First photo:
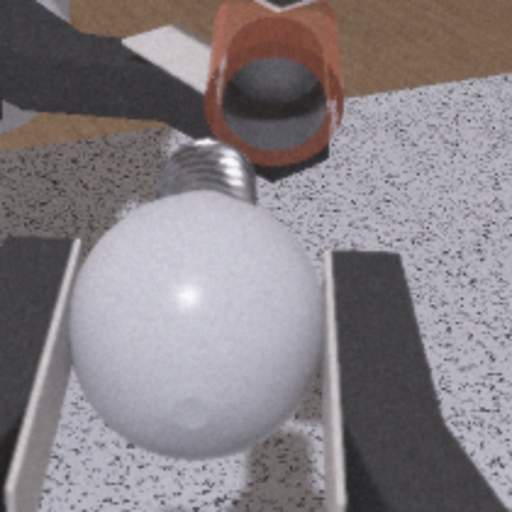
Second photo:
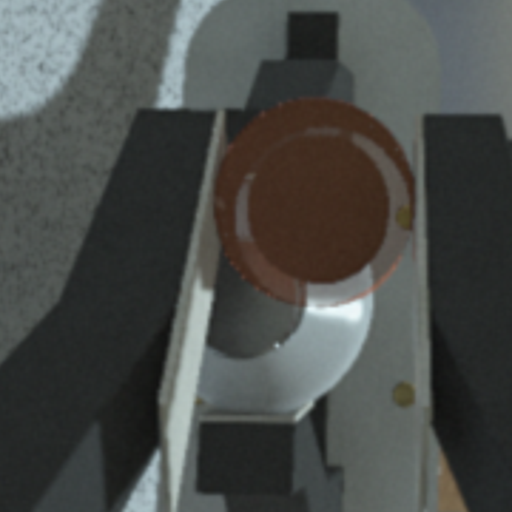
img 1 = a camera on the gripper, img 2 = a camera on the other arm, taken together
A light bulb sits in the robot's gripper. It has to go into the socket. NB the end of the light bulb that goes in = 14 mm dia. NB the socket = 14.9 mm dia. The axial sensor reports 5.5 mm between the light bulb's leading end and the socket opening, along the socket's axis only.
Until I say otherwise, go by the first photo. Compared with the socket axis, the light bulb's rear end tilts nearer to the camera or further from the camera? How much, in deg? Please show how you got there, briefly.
Leading end at (207, 179)
30 mm back along its center line: (198, 314)
If it were straight, that would be at (192, 315)
The difference has a component of 0.7 px nearer to the camera
At about 6.93 px/mm, that's 0.7 / 6.93 = 0.1 mm
Its rear end leans asin(0.1 / 30) = 0° that way
Answer: 0 degrees
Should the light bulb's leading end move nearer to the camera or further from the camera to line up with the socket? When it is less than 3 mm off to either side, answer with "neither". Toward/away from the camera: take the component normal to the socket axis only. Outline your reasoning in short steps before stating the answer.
Leading end at (207, 179), socket at (274, 105)
Gap along the axis ≈ 5.5 mm
Pushed straight in, it lands at (210, 159)
Its miss has a component of 58.7 px further from the camera
Scale that way ≈ 6.13 px/mm
Offset = 58.7 / 6.13 = 9.6 mm
Answer: nearer
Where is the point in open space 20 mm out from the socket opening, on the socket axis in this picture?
(272, 180)
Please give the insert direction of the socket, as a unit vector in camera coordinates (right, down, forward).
[0.01, -0.39, 0.92]
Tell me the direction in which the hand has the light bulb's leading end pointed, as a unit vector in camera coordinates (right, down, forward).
[-0.01, -0.39, 0.92]
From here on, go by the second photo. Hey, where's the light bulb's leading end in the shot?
(240, 297)
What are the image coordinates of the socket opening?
(323, 216)
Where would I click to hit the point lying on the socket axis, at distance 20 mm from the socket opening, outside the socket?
(328, 226)
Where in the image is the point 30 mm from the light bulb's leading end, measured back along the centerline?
(261, 295)
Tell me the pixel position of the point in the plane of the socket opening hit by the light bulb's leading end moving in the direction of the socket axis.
(236, 296)
